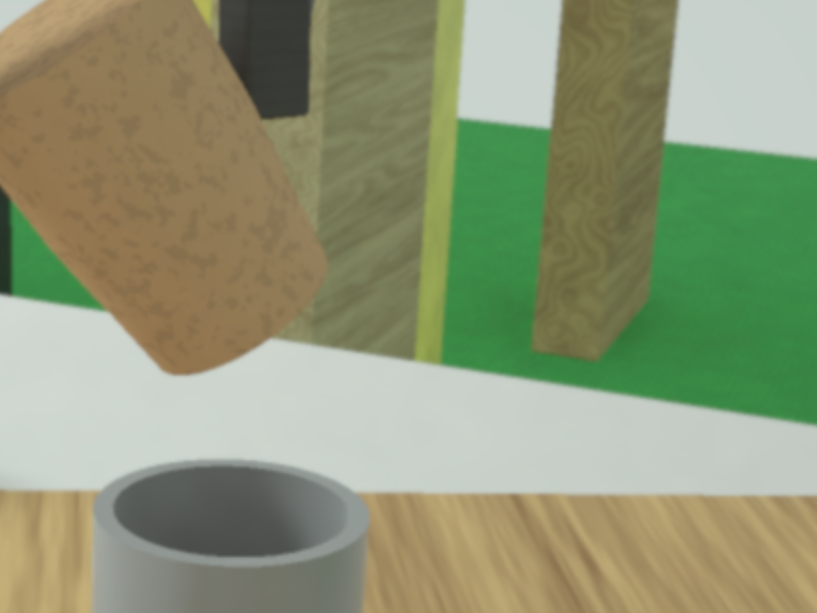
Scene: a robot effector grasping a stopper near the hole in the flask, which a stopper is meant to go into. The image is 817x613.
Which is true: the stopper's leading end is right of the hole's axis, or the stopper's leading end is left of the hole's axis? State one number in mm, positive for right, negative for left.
0

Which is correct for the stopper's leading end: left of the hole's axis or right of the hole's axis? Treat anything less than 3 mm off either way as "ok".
ok

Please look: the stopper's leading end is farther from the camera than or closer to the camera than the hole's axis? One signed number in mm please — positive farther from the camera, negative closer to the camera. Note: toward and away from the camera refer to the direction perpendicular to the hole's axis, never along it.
-3

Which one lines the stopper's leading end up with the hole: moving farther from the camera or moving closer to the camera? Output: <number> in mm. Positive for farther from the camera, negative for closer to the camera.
+3

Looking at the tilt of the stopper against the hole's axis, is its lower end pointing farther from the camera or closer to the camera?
farther

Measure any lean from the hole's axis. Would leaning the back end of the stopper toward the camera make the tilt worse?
Yes

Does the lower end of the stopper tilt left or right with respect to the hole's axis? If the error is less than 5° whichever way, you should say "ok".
right

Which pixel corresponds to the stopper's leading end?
(241, 310)

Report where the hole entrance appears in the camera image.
(231, 509)

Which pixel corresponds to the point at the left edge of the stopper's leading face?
(157, 355)

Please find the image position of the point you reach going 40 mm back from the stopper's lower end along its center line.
(72, 58)

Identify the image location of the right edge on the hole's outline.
(349, 513)

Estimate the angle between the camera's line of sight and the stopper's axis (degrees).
67.7°

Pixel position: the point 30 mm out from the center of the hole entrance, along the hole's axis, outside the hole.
(239, 297)

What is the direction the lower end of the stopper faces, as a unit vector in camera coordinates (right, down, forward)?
[0.52, 0.76, 0.40]

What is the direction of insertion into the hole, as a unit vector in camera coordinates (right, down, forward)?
[-0.03, 0.95, 0.32]

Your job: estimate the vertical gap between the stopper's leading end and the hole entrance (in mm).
29 mm

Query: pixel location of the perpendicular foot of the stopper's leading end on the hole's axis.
(238, 303)

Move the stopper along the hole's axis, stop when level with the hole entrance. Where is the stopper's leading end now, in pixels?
(233, 517)
